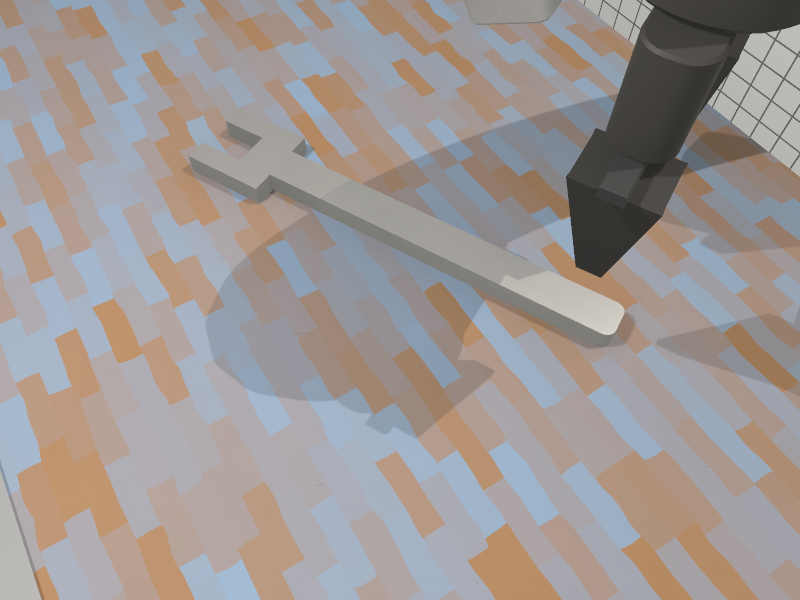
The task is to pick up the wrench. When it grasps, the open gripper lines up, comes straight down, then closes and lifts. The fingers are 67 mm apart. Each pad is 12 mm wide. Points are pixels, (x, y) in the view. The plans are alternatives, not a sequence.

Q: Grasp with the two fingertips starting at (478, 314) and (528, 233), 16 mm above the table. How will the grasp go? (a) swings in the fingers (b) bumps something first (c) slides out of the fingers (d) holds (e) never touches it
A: e

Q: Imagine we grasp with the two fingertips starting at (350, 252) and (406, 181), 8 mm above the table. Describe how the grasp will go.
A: It's held firmly, and lifts cleanly.

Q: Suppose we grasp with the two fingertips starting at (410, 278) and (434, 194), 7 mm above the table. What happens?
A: It swings in the fingers, since they grip too far from its center of mass.

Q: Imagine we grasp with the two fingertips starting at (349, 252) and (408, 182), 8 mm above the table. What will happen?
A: It's held firmly, and lifts cleanly.

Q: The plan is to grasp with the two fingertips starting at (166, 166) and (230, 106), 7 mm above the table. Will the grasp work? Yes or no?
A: No

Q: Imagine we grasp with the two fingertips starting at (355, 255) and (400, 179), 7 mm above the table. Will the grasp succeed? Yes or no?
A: Yes
